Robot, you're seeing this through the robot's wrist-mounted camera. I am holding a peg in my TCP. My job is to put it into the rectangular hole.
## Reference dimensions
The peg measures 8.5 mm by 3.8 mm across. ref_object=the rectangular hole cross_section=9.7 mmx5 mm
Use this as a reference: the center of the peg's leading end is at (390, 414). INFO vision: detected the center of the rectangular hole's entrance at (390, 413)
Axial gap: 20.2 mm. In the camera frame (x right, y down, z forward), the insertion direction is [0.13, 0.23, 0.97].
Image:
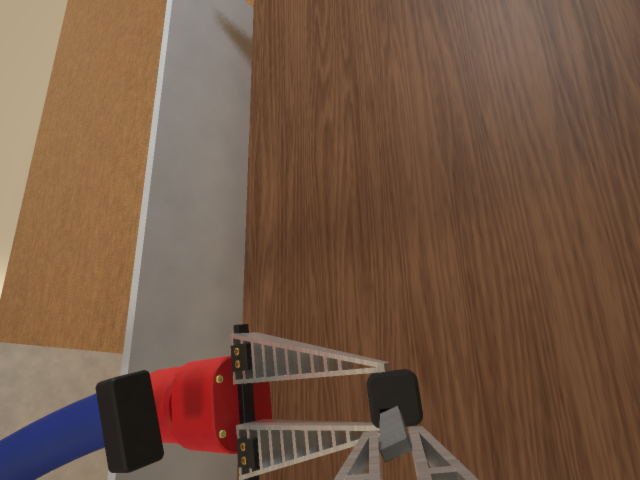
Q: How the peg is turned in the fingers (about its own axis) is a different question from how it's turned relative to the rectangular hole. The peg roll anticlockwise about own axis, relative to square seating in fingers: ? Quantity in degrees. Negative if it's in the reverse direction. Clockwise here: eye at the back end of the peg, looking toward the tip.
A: 18
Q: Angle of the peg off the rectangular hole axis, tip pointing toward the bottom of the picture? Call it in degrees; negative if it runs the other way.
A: 0
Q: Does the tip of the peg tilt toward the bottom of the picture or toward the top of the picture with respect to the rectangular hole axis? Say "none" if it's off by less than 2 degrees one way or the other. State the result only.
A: none
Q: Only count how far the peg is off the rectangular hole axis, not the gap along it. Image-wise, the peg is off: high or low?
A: High
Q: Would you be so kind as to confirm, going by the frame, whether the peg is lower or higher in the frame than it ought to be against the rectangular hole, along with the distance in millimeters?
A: Higher, 2.4 mm
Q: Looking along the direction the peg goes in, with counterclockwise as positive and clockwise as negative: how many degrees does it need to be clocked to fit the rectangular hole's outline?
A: -18°
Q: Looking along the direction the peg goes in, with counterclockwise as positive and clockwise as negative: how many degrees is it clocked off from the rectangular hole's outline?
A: 18°
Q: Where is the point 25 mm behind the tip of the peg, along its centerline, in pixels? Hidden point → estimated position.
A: (391, 422)
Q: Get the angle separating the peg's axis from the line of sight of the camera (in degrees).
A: 7
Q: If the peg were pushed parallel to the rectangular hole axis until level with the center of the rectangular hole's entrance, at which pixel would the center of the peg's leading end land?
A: (390, 408)
